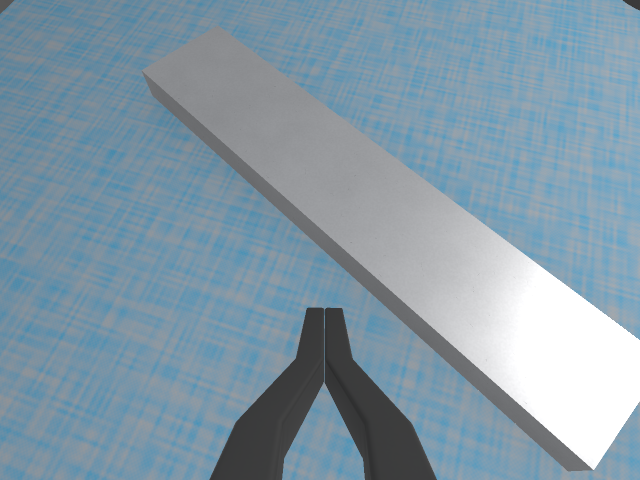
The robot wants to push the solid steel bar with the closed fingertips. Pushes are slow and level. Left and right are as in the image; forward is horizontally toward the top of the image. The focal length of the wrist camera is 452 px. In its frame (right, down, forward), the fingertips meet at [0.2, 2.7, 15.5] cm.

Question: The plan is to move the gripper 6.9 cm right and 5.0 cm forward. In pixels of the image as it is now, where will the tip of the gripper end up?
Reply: [500, 197]

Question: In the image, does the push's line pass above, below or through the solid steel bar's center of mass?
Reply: Below it

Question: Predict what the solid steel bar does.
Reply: It slides, and turns counterclockwise by about 35° (seen from above).

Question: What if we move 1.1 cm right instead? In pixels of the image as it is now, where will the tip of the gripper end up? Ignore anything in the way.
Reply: [356, 320]

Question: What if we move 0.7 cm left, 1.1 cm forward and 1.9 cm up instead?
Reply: [301, 266]

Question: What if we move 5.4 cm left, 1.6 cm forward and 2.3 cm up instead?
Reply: [153, 248]
